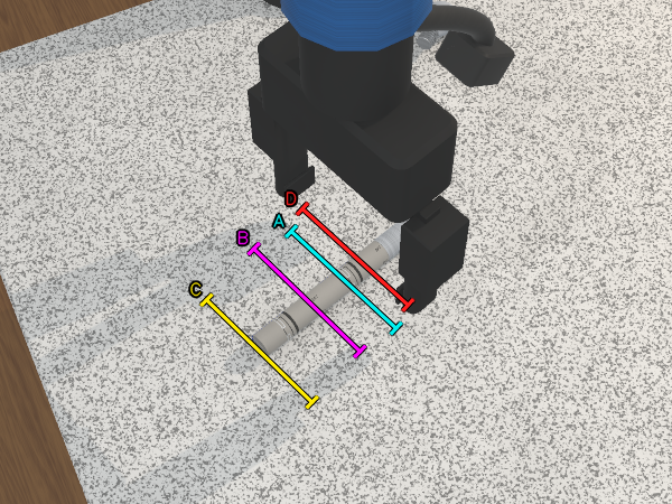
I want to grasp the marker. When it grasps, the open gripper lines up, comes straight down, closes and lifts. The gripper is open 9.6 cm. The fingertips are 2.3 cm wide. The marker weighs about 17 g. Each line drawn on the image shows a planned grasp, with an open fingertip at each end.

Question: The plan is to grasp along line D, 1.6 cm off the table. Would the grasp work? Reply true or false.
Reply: false
